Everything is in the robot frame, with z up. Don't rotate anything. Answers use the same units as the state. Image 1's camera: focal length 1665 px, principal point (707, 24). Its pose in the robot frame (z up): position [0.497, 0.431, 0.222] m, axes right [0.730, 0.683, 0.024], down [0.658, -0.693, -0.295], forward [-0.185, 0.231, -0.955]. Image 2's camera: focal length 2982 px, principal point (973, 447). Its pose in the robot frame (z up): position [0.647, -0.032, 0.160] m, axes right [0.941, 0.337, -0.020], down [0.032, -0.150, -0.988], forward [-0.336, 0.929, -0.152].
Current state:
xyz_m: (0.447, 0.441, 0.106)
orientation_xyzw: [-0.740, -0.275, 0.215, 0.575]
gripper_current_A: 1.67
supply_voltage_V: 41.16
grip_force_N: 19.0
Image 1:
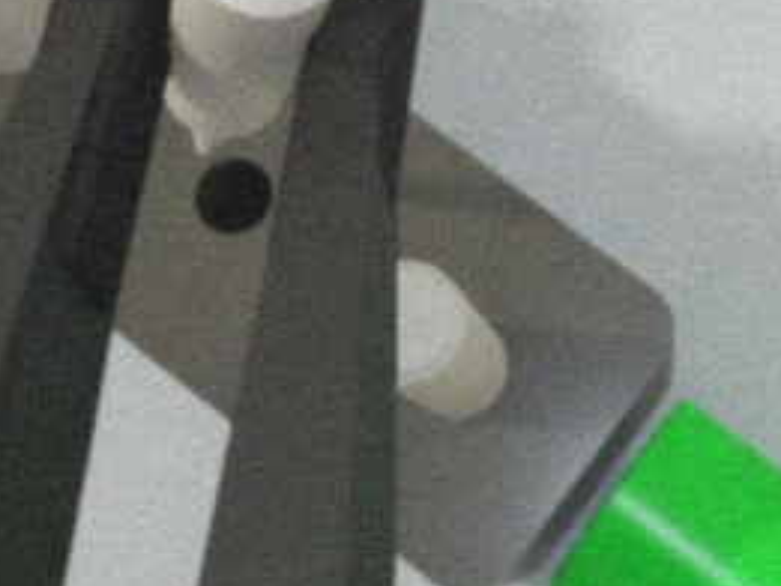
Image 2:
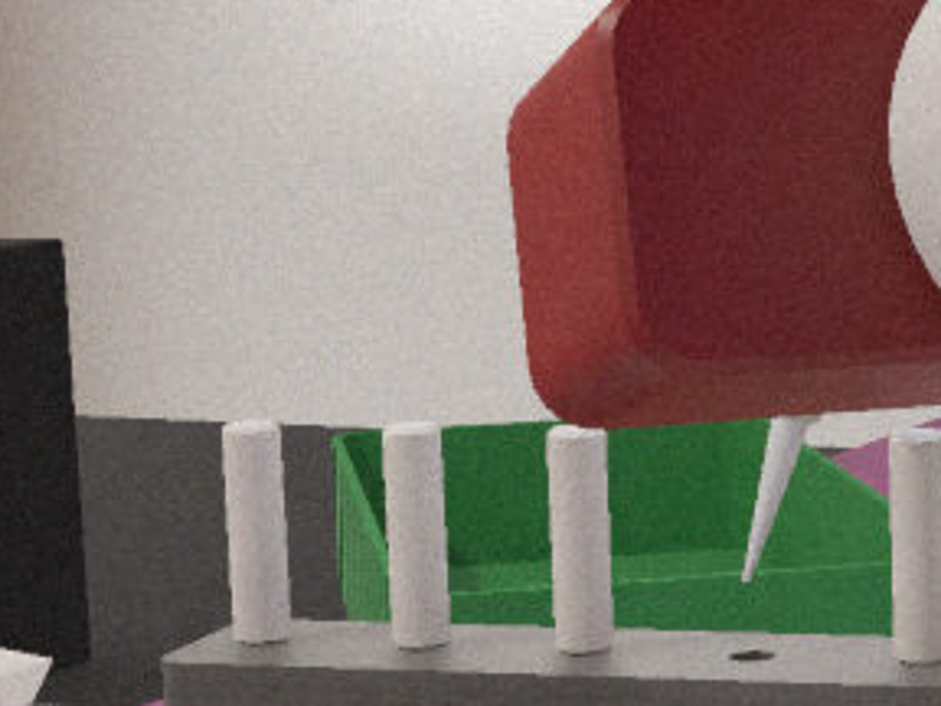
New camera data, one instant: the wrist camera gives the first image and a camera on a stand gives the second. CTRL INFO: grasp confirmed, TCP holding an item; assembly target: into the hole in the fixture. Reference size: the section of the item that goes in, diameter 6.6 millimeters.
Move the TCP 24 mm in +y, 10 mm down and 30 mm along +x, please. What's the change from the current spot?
(0.030, 0.024, -0.010)
